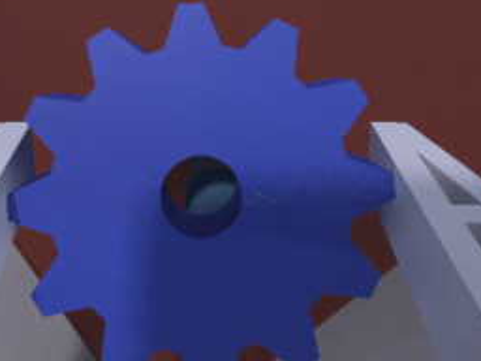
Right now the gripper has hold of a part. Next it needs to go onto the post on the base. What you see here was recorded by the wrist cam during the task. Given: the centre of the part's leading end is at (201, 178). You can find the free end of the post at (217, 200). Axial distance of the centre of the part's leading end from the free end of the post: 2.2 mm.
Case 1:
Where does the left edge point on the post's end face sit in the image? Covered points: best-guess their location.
(184, 200)
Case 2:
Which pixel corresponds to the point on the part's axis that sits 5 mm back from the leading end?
(201, 188)
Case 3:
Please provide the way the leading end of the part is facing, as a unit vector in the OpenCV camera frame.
[0.00, 0.08, 1.00]
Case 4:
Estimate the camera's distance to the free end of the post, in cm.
6.6 cm
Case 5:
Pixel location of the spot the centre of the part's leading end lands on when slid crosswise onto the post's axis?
(217, 205)
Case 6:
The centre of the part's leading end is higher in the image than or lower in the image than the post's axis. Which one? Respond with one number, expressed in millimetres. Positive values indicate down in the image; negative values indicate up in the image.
-2
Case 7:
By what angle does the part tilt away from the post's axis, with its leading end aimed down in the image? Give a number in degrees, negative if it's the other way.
0
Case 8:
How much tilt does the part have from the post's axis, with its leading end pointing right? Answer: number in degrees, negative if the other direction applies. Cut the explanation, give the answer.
0
